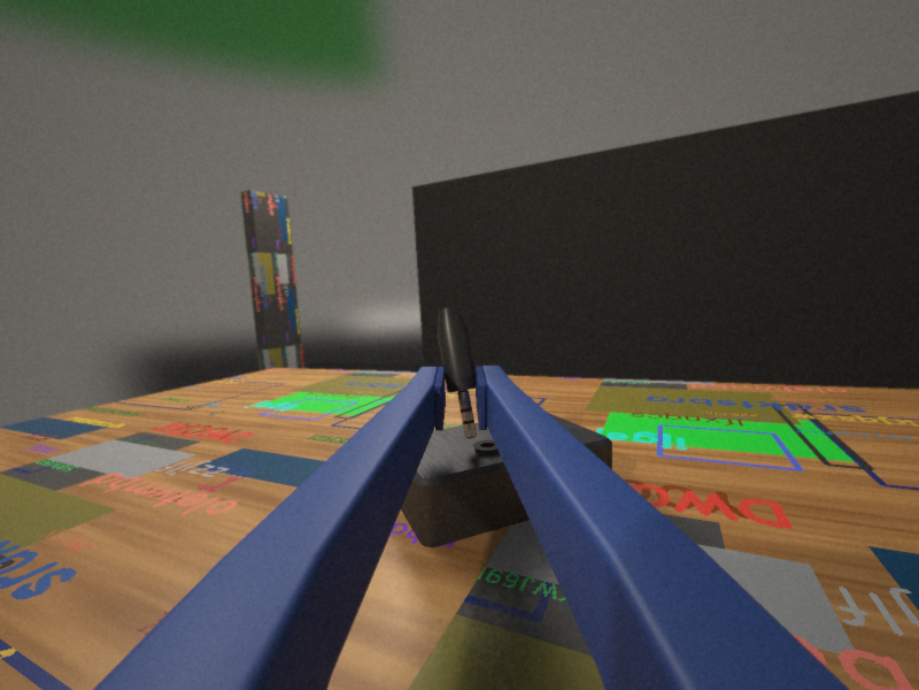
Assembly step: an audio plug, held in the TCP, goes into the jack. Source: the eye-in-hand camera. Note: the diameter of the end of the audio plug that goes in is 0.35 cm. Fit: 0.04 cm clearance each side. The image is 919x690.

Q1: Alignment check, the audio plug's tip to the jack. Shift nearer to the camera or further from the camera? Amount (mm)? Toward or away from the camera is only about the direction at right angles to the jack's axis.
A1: 0 mm
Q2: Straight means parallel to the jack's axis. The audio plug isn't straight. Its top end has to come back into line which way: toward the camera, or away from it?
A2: toward
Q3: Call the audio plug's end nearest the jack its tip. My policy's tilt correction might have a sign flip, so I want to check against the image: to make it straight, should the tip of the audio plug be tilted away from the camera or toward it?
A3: The tip should be tilted away from the camera.
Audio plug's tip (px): (471, 437)
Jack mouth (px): (487, 445)
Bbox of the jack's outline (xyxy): [480, 442, 494, 447]
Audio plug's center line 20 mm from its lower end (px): (459, 370)
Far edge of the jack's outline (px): (487, 442)
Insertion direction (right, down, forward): [0.05, 0.99, 0.11]
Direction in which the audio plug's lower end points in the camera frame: [0.18, 0.98, -0.10]
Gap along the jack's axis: 2 mm
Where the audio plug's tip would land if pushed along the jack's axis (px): (471, 445)
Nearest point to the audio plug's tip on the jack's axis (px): (487, 437)
